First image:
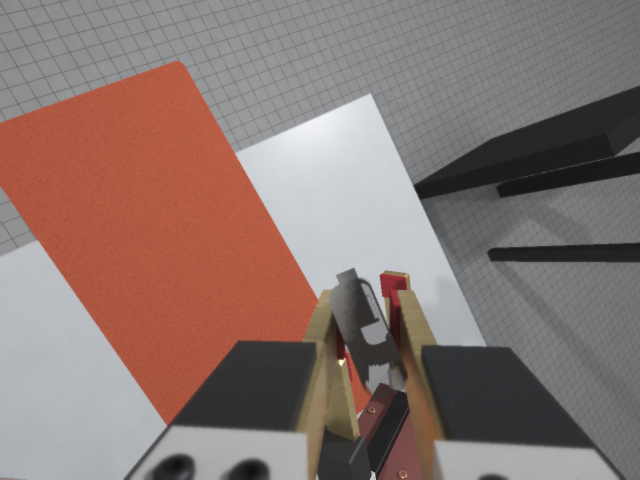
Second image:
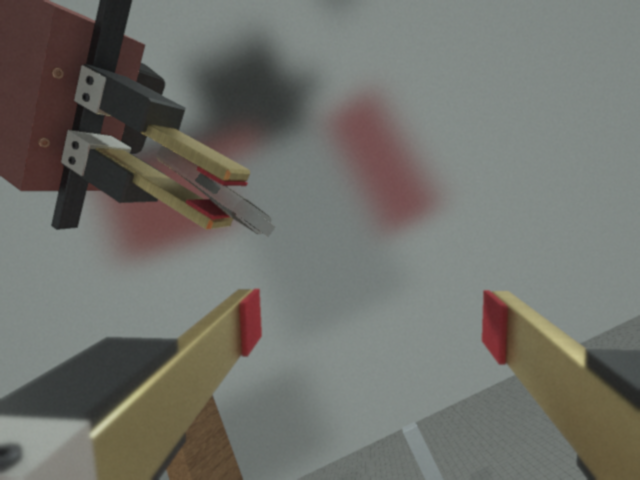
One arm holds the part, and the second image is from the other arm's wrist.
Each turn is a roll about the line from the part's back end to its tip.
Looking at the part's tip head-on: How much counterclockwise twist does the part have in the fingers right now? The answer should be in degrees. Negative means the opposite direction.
-22
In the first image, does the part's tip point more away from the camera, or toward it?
Away
